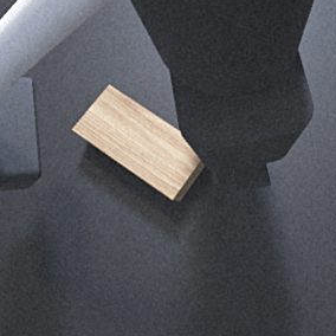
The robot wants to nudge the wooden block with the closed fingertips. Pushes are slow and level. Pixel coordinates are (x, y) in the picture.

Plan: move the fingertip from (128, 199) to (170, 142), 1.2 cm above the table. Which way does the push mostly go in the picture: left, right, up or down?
up

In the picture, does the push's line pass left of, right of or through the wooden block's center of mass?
Right of it

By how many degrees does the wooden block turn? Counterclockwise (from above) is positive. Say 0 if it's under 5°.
46
